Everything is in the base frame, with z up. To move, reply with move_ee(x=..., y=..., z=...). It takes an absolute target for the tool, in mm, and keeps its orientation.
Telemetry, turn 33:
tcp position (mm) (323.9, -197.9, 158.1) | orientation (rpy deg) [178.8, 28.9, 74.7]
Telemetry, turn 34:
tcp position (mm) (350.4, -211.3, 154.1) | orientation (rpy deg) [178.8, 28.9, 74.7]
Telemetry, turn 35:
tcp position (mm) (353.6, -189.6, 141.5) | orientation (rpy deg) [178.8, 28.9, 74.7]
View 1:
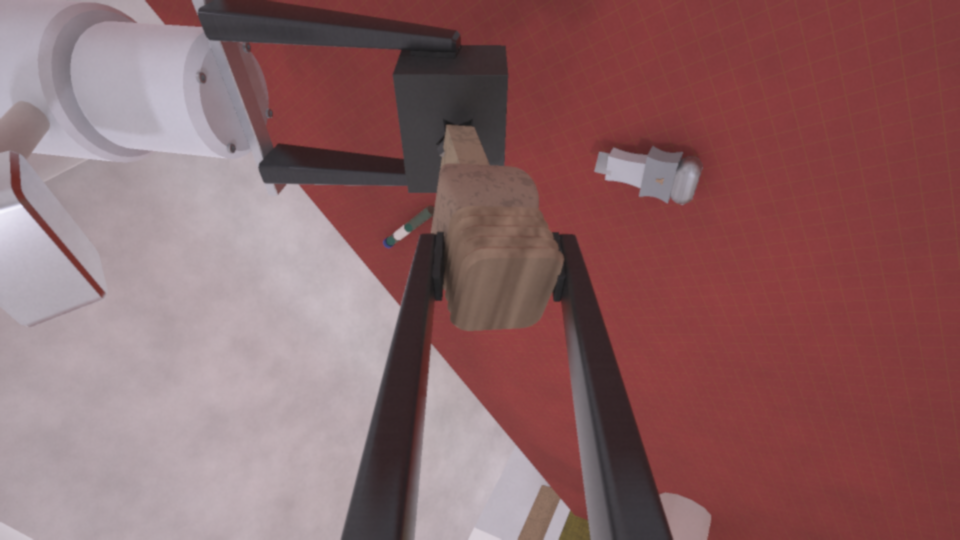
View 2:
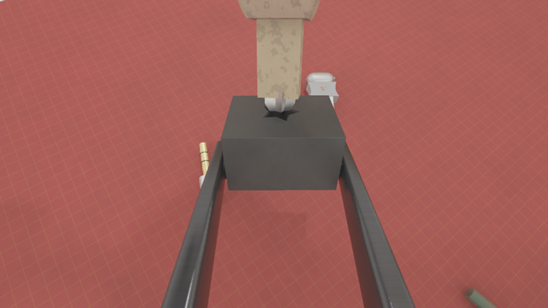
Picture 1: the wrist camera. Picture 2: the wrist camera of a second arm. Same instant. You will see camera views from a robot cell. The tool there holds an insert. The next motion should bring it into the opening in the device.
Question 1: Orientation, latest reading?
[178.8, 28.9, 74.7]
